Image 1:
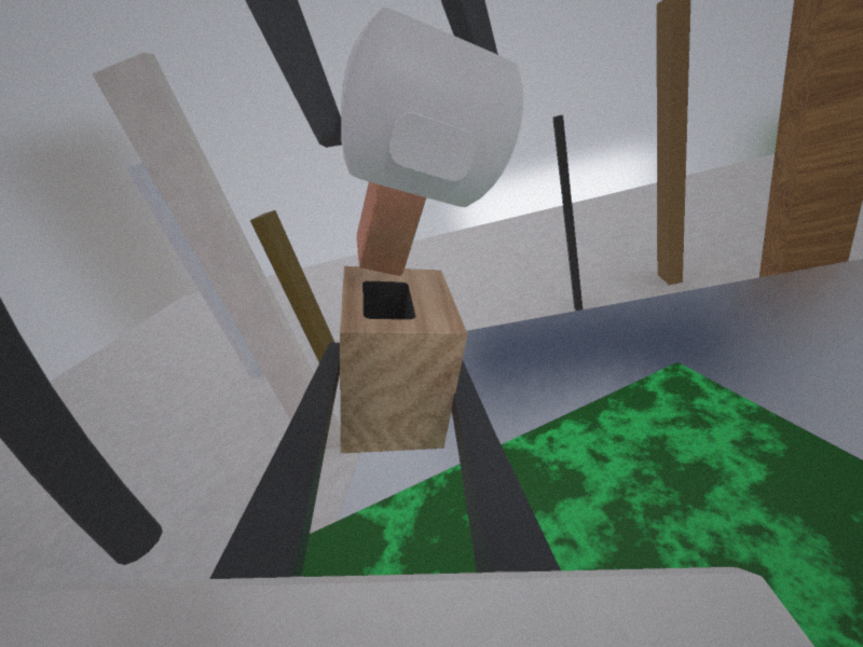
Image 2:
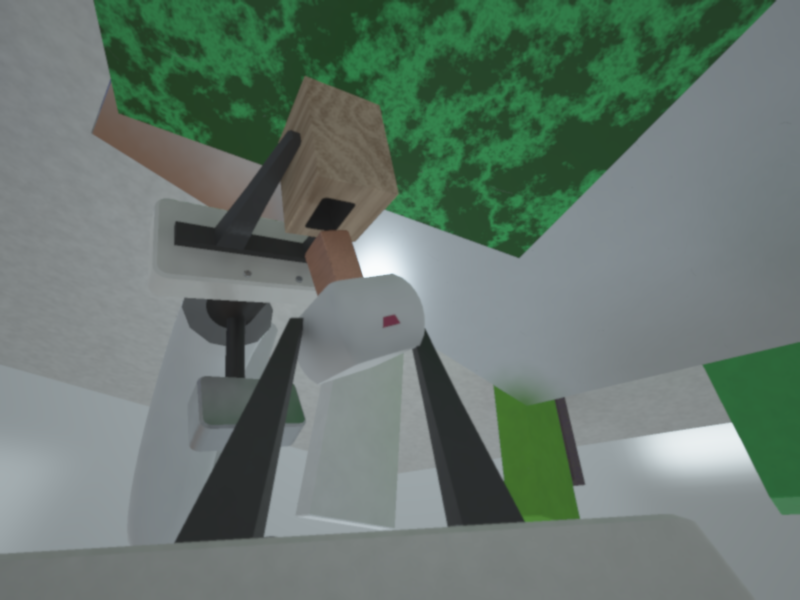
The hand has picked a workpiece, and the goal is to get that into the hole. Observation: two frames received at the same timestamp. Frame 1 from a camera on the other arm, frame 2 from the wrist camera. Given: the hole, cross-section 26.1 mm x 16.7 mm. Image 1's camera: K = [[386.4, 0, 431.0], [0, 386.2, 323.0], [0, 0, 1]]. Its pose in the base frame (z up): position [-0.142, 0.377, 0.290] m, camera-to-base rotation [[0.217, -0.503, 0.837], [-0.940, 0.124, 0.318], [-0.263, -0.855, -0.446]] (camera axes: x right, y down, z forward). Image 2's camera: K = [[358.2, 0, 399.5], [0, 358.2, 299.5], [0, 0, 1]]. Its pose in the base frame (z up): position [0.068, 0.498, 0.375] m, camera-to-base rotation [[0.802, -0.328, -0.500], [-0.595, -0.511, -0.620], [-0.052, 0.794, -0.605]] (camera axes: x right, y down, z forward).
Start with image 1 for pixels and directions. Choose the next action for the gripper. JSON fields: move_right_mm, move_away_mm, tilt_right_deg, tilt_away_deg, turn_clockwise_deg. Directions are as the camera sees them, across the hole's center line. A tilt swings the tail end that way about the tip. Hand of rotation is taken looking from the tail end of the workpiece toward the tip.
{"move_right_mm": 4.1, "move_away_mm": -0.1, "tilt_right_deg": -11, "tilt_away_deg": 0, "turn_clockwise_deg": 2}
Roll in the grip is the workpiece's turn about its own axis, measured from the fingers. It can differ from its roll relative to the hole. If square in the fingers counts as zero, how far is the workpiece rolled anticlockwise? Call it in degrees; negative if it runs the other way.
-23.0
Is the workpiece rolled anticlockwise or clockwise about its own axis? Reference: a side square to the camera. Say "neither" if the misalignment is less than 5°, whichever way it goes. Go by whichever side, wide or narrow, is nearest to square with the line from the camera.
anticlockwise
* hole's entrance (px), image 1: (387, 298)
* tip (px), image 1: (377, 256)
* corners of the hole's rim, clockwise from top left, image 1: (362, 280), (407, 282), (416, 319), (363, 318)
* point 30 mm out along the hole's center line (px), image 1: (393, 211)
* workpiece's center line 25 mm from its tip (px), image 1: (398, 178)
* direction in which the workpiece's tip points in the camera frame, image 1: [-0.31, 0.81, 0.49]
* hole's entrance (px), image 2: (329, 216)
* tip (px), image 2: (325, 242)
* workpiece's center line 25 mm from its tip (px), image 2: (342, 292)
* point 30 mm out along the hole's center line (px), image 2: (337, 273)
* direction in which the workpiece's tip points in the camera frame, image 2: [-0.33, -0.92, 0.20]
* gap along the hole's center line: 15.1 mm
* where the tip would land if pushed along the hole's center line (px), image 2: (321, 214)
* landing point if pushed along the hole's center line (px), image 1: (375, 297)
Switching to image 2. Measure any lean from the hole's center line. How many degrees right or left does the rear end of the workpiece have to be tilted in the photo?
9.7° left.
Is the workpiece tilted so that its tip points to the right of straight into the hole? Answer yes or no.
no
